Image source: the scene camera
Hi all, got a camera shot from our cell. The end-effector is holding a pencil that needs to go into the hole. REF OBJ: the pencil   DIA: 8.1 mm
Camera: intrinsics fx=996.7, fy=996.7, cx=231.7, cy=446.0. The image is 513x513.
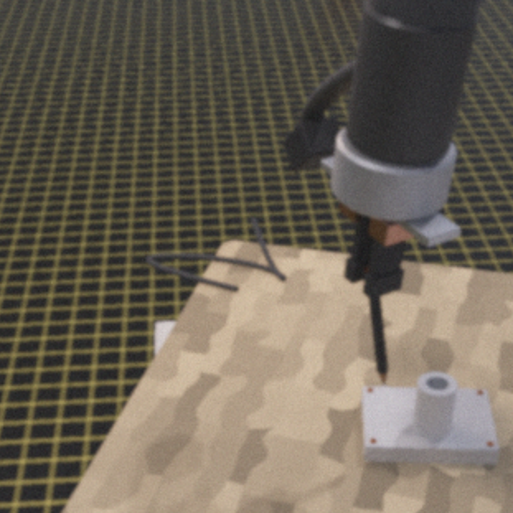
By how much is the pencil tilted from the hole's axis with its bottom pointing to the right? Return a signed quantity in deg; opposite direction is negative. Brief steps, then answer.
Bottom at (384, 386)
50 mm back along its center line: (377, 322)
If it were straight, that would be at (390, 324)
The difference has a component of 13.2 px to the left
At about 1.56 px/mm, that's 13.2 / 1.56 = 8.5 mm
Its back end leans asin(8.5 / 50) = 10° that way, so its bottom points to the right
Final answer: 10
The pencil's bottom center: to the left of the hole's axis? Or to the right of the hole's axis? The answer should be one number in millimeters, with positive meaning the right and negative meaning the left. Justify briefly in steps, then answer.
Bottom at (384, 386), hole at (437, 383)
Gap along the axis ≈ 3.6 mm
Pushed straight in, it lands at (384, 390)
Its miss has a component of 52.4 px to the left
Scale that way ≈ 1.49 px/mm
Offset = 52.4 / 1.49 = 35.2 mm
Final answer: -35.2
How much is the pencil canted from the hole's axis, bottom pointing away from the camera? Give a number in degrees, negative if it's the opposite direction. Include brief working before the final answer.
If it were straight, the pencil would be seen about 53° from end-on
It's seen about 57° from end-on
Its back end leans 57 - 53 = 4° further from the camera, so its bottom points nearer to the camera
Final answer: -4
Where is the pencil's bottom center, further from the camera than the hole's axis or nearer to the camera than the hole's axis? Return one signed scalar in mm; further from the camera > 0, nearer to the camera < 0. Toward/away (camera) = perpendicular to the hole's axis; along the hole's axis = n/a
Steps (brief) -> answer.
Bottom at (384, 386), hole at (437, 383)
Gap along the axis ≈ 3.6 mm
Pushed straight in, it lands at (384, 390)
Its miss has a component of 12.6 px nearer to the camera
Scale that way ≈ 0.88 px/mm
Offset = 12.6 / 0.88 = 14.3 mm
Final answer: -14.3
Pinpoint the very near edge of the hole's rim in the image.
(437, 390)
